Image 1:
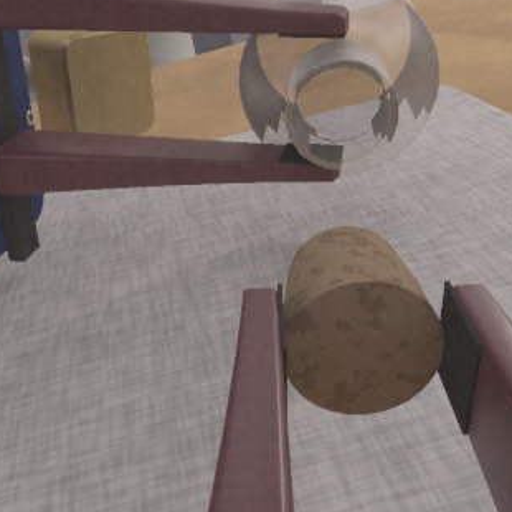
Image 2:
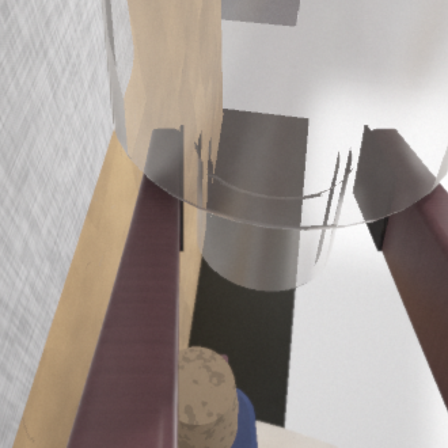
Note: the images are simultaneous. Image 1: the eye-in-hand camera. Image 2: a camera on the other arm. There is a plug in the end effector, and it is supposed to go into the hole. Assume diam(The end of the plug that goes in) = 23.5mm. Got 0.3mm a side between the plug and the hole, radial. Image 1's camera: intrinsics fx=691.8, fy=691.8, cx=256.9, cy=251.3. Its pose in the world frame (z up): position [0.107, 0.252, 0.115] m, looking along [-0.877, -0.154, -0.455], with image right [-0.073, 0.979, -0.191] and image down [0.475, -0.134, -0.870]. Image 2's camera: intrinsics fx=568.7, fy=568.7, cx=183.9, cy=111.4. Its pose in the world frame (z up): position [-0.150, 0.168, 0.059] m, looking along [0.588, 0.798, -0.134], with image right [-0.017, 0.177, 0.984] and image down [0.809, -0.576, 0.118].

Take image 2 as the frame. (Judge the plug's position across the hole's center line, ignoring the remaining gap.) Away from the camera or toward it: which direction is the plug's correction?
Away from the camera.
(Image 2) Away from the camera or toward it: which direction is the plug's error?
Toward the camera.
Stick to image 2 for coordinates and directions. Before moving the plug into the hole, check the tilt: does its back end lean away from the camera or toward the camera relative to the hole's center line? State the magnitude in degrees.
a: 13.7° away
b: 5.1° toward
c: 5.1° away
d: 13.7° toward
c
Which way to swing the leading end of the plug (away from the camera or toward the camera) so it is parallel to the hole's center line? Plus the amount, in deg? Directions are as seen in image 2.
away, 5.1°
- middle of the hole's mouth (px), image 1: [341, 117]
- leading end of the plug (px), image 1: [344, 276]
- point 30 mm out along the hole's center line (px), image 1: [346, 158]
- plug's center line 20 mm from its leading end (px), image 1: [359, 339]
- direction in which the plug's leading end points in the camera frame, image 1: [-0.01, -0.46, 0.89]
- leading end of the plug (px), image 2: [196, 383]
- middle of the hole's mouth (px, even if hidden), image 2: [263, 236]
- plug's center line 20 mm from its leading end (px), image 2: [195, 414]
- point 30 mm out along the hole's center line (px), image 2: [253, 321]
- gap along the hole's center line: 56.8 mm
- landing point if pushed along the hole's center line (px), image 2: [200, 238]
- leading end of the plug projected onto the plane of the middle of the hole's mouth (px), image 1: [336, 167]
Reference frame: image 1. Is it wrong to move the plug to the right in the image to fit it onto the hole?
No
